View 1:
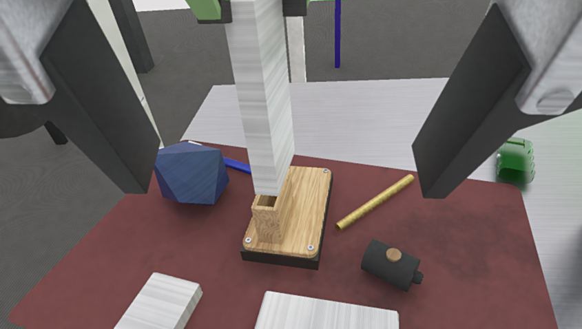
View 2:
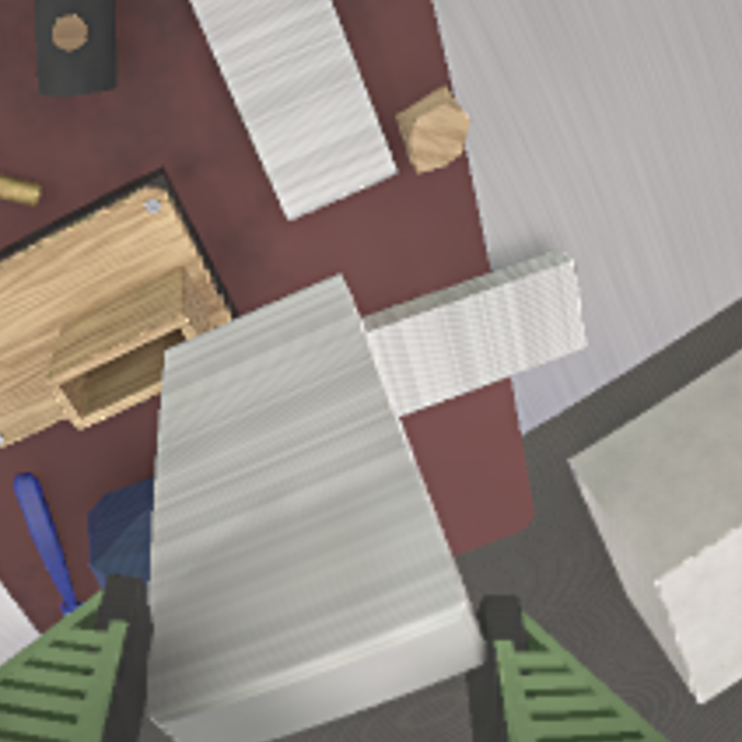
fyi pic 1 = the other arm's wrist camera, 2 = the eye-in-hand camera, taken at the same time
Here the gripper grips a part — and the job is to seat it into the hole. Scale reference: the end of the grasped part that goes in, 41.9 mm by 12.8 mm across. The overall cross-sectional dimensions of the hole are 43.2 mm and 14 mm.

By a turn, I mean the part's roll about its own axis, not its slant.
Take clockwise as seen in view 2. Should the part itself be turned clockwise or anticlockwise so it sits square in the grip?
clockwise
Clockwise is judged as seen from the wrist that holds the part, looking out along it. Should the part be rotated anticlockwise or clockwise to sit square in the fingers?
clockwise
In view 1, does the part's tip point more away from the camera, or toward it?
away
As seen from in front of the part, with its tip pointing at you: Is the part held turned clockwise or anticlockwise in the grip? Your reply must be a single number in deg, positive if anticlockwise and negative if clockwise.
-25
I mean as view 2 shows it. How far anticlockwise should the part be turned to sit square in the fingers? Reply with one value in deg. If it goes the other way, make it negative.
-25
